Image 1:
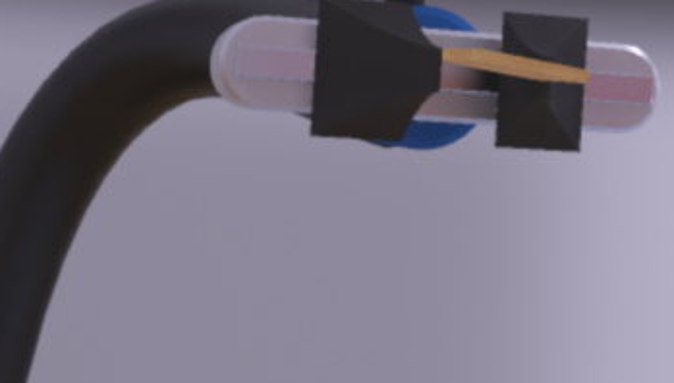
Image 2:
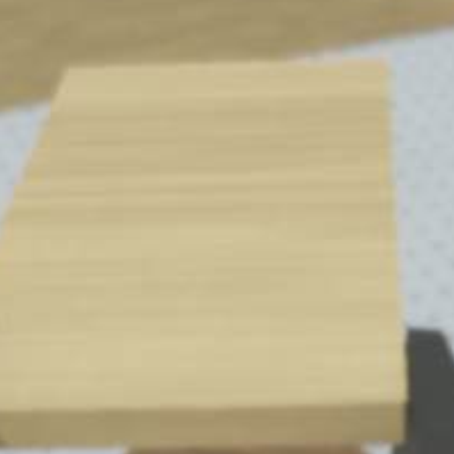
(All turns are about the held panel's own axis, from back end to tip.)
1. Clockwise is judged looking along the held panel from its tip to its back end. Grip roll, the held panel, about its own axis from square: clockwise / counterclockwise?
Clockwise
